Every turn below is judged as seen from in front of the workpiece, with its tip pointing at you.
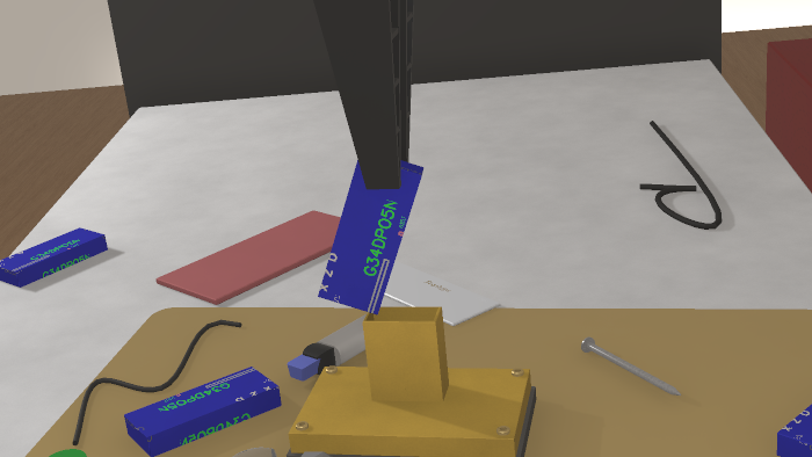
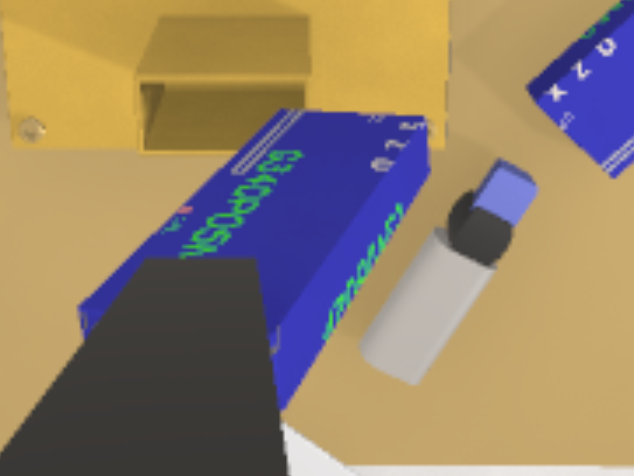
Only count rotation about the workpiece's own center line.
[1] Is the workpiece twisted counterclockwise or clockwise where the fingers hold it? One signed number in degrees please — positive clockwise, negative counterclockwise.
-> 6
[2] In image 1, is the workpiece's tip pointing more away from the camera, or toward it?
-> away
